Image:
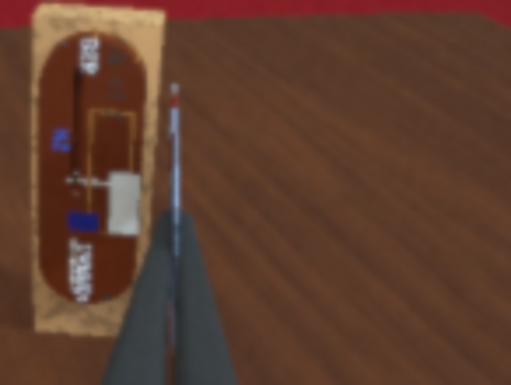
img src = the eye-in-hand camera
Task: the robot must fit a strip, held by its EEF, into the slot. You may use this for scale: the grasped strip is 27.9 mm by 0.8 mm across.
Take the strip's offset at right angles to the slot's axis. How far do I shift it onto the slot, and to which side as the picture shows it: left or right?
20.2 mm to the left
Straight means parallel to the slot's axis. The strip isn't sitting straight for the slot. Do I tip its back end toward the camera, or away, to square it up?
Toward
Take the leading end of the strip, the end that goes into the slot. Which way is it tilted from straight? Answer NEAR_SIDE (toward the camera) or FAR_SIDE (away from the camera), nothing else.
NEAR_SIDE
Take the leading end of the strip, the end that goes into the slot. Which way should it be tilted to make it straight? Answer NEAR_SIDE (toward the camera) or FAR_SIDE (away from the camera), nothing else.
FAR_SIDE
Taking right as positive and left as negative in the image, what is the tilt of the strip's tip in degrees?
-3°
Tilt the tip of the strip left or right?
Right
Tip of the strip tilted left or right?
Left
